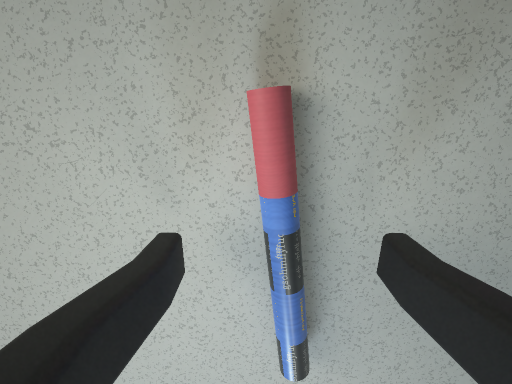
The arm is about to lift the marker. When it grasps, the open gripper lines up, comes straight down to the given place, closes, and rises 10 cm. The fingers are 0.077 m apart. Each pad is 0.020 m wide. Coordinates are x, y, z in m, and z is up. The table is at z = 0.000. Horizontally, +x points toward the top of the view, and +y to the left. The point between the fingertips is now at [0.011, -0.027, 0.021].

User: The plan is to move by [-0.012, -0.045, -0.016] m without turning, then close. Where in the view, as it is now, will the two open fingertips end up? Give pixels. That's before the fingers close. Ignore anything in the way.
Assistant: [291, 258] and [457, 258]

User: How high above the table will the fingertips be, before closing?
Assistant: 0.005 m

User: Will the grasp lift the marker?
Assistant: No.

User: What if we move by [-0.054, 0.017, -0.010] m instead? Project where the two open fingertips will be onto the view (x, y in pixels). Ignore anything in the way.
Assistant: [164, 338] and [319, 339]
